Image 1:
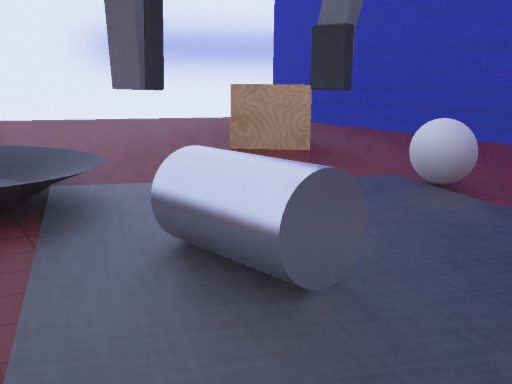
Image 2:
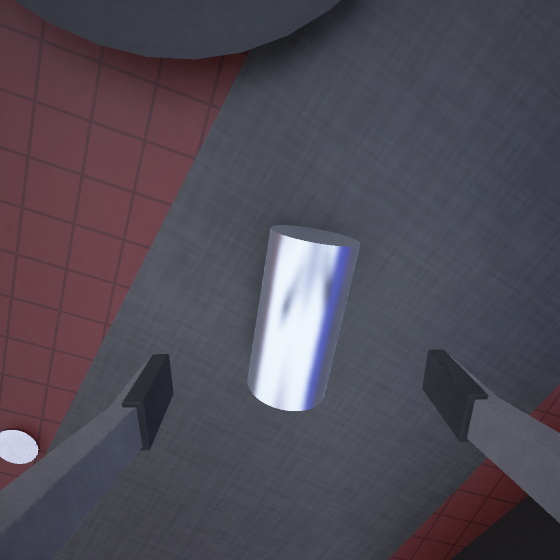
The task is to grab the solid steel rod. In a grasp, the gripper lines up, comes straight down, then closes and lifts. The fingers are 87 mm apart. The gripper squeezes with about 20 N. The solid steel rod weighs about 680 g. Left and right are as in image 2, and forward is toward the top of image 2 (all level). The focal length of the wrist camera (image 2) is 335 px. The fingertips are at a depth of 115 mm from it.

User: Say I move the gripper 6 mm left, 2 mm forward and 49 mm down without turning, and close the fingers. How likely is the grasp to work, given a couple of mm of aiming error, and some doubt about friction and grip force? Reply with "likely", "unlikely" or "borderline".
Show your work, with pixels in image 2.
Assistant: Open fingertips: (187, 311) and (368, 308)
Their height above the table: 12 mm
Way in: clear.
The fingers overlap it by 27 mm from their tips.
Width at the pads: 40 mm
Once gripped, the pads press on it about 5° from head-on.
Weight: about 680 g
Center of mass: (299, 315), 0 mm horizontally from the middle of where it's gripped
The pads can hold that.
Answer: likely
